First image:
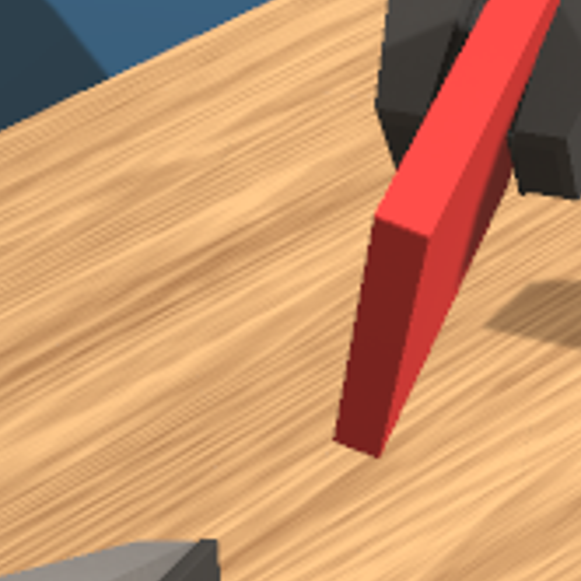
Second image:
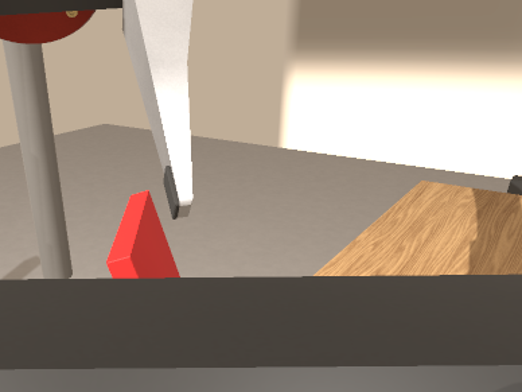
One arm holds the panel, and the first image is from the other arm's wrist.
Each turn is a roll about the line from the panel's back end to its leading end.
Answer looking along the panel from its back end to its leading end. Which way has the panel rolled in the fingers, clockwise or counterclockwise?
Counterclockwise
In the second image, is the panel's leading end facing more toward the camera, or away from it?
Away
